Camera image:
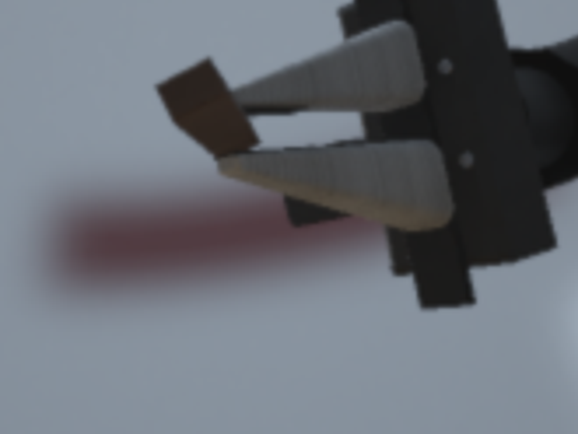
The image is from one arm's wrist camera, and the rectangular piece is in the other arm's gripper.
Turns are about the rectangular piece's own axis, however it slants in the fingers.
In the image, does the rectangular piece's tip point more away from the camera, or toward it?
Toward
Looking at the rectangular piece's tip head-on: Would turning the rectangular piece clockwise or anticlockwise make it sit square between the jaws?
Clockwise
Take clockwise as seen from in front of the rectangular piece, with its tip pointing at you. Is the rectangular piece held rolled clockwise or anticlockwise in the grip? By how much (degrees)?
16.9 degrees anticlockwise
